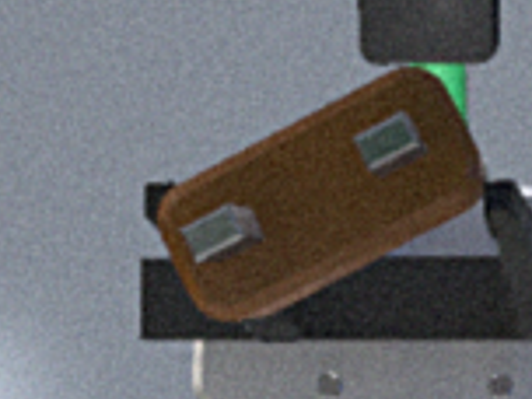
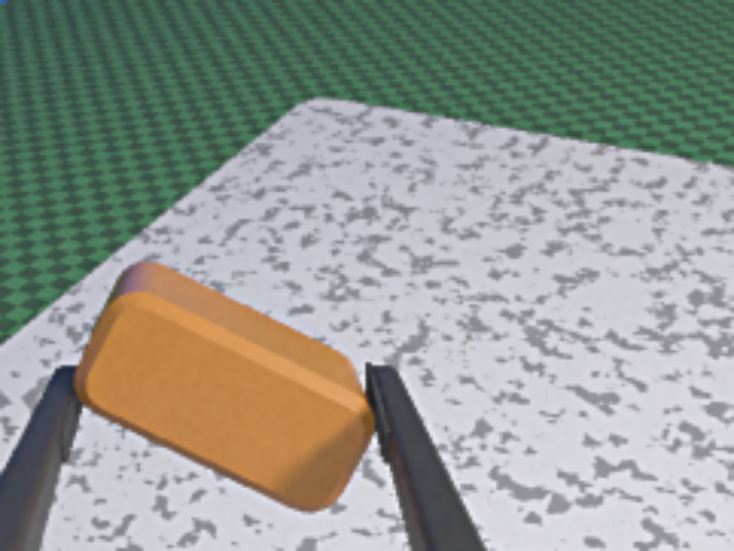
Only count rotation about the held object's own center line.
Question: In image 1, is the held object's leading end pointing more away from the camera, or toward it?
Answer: toward
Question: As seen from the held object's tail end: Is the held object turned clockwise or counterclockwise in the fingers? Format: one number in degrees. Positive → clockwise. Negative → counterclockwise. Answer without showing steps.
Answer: +27
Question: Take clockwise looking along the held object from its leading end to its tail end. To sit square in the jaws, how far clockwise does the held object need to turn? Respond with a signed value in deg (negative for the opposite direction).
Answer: +27
